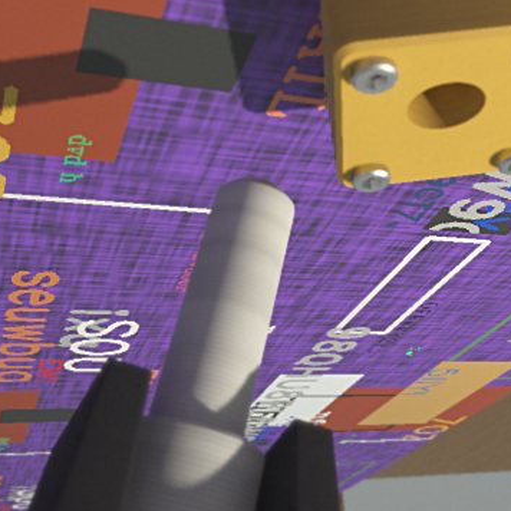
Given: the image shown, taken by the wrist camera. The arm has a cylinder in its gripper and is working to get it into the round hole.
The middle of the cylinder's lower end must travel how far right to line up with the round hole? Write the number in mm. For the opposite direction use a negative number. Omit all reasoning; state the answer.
30.0
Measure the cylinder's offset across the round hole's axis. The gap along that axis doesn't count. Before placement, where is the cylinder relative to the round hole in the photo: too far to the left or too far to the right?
It's too far to the left.
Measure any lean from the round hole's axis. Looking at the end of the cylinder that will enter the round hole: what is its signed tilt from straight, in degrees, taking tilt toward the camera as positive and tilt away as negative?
-3°
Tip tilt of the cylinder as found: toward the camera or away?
As found, the tip is tilted 3° away from the camera.
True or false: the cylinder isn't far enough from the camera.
False
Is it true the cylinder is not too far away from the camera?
No
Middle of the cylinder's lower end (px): (258, 191)
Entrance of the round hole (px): (446, 106)
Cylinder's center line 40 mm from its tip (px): (177, 496)
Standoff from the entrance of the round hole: 8.3 mm
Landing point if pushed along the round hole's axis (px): (255, 144)
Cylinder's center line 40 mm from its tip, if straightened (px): (277, 500)
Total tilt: 16°
